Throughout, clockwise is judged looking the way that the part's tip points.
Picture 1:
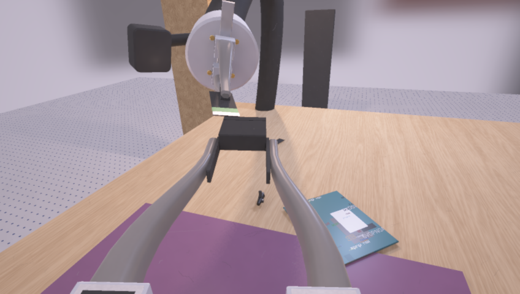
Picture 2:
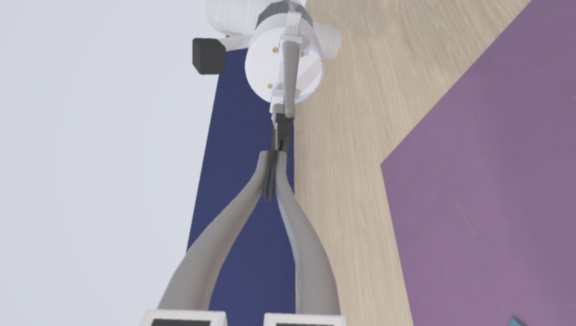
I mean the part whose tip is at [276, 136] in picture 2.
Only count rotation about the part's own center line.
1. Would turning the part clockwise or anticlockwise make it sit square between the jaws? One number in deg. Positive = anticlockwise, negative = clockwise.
0
